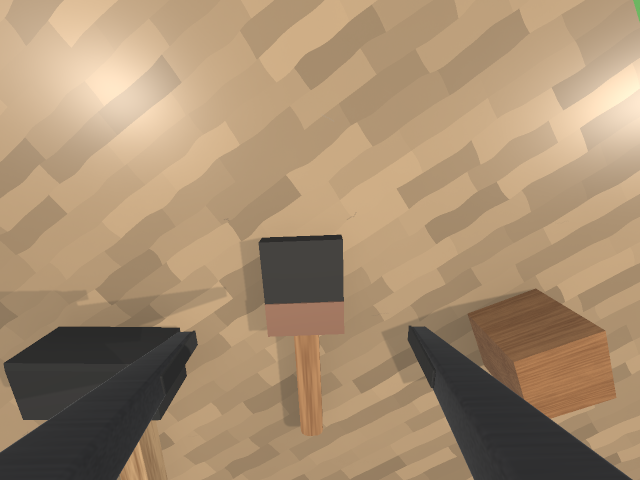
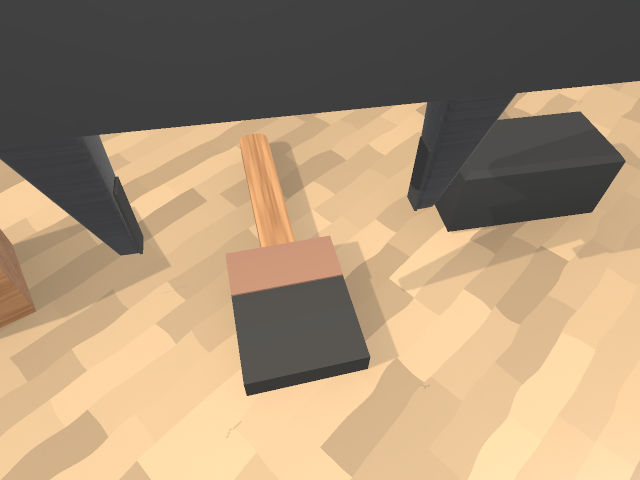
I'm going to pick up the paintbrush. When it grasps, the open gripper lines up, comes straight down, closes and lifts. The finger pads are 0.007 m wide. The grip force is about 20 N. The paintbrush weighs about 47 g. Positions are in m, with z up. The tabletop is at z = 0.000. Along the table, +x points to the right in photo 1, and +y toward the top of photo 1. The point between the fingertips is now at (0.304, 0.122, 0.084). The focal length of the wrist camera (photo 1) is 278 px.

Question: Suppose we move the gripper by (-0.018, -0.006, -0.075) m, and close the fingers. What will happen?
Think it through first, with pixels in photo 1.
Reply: Open fingertips: (217, 277) and (347, 274)
Their height above the table: 0.009 m
Way in: clear.
The fingers overlap it by 0.003 m from their tips.
Width at the pads: 0.056 m
Once gripped, the pads press on it about 5° from head-on.
Weight: about 47 g
Center of mass: (306, 323), 0.039 m horizontally from the middle of where it's gripped
The pads can hold that.
Answer: It's held firmly, and lifts cleanly.

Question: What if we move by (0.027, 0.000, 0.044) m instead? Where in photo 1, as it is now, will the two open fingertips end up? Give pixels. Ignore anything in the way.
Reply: (226, 438) and (555, 430)

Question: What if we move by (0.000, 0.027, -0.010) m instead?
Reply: (198, 268) and (406, 264)

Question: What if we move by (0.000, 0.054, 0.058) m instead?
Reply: (16, 275) and (541, 263)

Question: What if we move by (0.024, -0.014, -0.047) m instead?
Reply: (272, 307) and (421, 304)

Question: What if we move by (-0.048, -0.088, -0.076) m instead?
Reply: (189, 373) and (305, 370)
